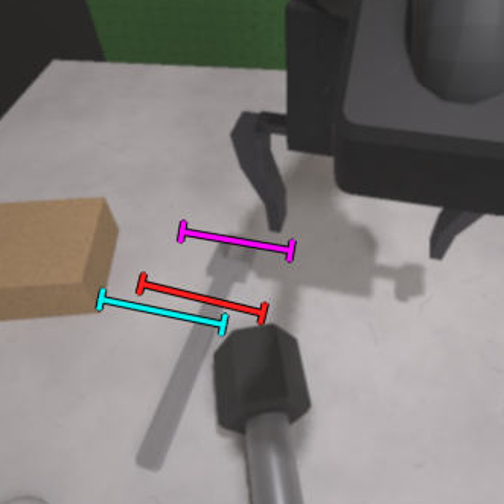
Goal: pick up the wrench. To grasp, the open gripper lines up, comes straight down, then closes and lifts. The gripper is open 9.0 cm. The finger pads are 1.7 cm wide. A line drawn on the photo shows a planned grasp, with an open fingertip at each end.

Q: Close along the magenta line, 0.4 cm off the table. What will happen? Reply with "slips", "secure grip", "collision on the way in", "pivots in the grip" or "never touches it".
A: secure grip
